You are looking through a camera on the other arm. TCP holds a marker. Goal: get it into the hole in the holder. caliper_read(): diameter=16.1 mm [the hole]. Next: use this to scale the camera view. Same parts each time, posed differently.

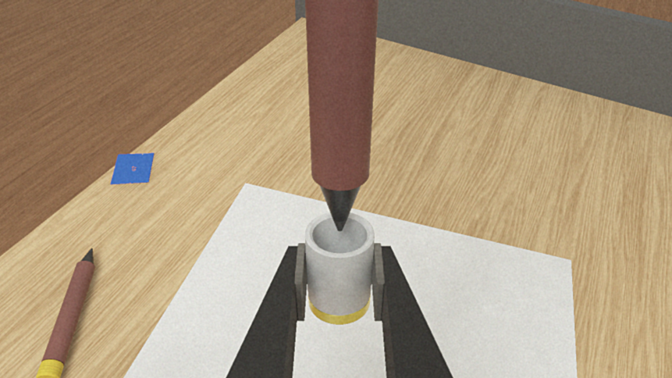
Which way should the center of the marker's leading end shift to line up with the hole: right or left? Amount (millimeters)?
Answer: 0.0 mm
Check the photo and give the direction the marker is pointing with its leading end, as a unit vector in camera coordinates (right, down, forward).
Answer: [-0.01, 0.78, 0.63]
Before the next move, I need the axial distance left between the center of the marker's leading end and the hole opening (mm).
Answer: 0.9

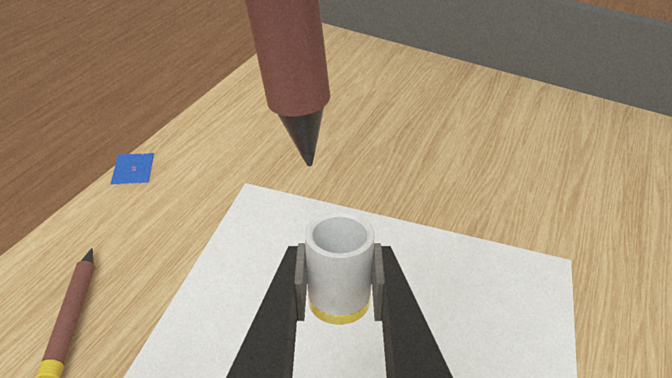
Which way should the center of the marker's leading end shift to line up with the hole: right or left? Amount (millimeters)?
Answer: 8.1 mm right
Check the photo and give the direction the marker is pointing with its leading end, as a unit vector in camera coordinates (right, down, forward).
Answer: [0.09, 0.74, 0.67]
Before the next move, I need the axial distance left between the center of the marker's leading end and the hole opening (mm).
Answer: 21.6

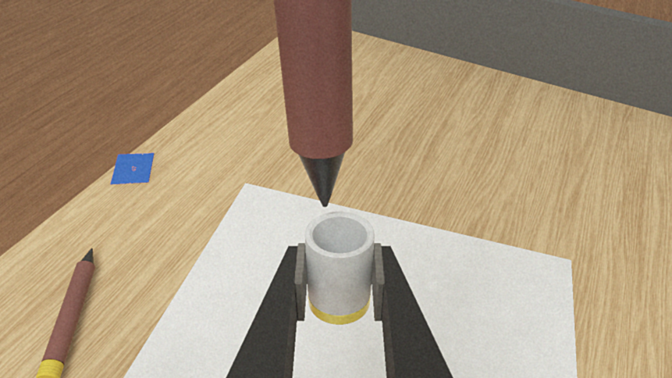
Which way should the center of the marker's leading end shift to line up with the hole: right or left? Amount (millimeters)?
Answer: 4.1 mm right
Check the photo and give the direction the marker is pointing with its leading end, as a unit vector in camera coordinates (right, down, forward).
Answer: [0.03, 0.77, 0.63]
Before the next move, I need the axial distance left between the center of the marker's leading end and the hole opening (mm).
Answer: 14.1

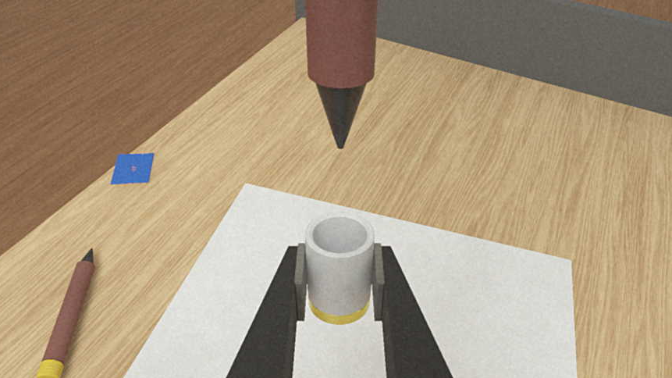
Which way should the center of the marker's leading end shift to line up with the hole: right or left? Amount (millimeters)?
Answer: 0.0 mm
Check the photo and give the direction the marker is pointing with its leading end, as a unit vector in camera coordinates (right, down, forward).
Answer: [-0.01, 0.78, 0.63]
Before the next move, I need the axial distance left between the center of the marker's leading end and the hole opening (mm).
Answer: 28.7

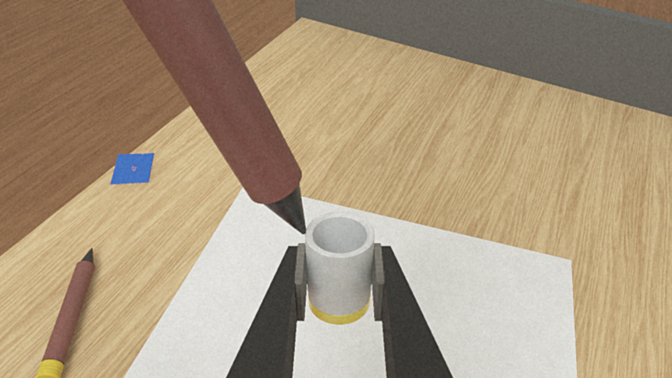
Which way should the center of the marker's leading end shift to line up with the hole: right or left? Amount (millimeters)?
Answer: 10.4 mm right
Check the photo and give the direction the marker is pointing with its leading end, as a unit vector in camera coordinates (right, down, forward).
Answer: [0.34, 0.68, 0.65]
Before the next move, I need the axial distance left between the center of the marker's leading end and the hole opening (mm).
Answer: 0.4

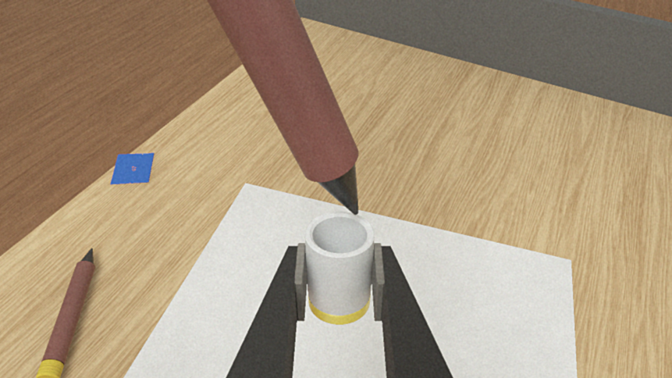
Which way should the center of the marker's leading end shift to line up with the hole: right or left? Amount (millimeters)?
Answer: 4.6 mm left
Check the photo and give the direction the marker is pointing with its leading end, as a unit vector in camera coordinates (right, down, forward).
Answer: [0.35, 0.67, 0.65]
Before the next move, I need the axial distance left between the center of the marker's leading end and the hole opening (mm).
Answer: 7.1

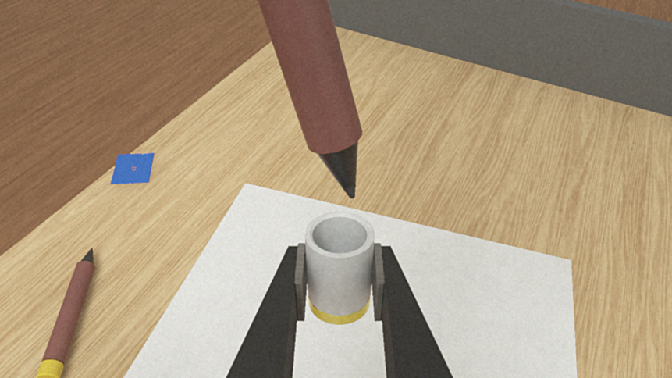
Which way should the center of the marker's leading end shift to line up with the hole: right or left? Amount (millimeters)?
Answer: 3.5 mm left
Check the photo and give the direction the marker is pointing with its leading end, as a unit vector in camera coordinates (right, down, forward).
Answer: [0.25, 0.78, 0.57]
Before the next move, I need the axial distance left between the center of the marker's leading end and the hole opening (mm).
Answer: 7.9

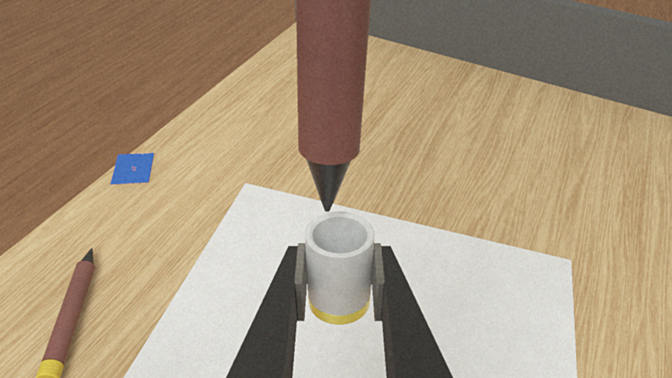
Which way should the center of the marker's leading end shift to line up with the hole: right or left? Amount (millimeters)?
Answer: 3.5 mm right
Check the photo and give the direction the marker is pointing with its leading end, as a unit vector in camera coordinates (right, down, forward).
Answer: [-0.04, 0.78, 0.62]
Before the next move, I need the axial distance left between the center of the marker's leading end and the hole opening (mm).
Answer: 10.4
